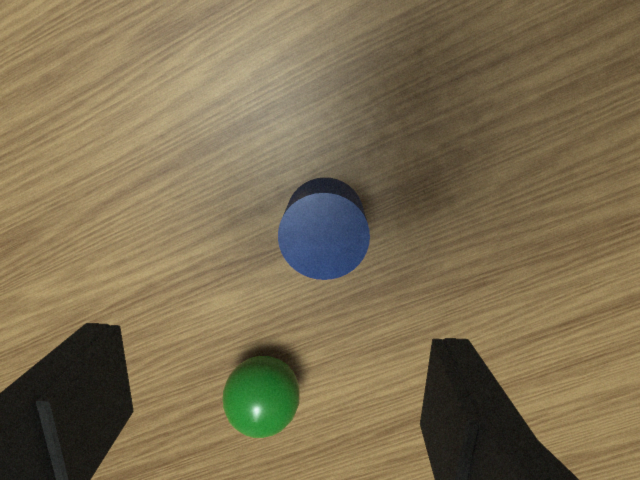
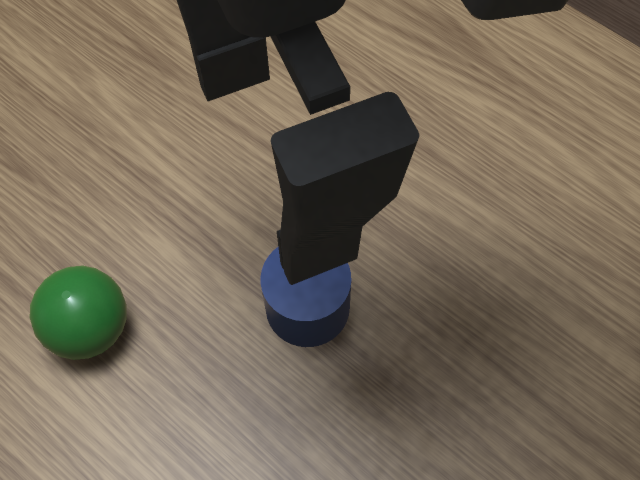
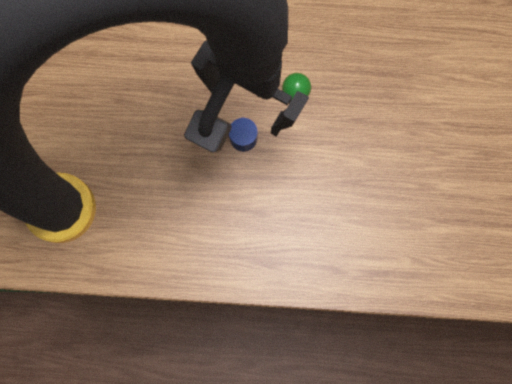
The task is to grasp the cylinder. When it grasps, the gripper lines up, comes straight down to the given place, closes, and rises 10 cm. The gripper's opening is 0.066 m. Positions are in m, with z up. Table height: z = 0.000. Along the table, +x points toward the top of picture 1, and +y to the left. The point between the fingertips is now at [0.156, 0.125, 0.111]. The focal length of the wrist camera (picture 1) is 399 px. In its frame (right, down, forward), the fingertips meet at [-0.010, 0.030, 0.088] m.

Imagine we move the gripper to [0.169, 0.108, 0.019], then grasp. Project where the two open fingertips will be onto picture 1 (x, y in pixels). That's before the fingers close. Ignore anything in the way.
[264, 207] and [418, 213]

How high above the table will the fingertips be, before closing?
0.019 m

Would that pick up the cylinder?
Yes.

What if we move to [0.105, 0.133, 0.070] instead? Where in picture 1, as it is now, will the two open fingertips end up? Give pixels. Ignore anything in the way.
[184, 413] and [365, 421]

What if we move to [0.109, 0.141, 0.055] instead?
[175, 376] and [343, 383]

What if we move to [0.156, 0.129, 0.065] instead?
[184, 279] and [382, 287]

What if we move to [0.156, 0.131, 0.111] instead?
[102, 368] and [398, 381]
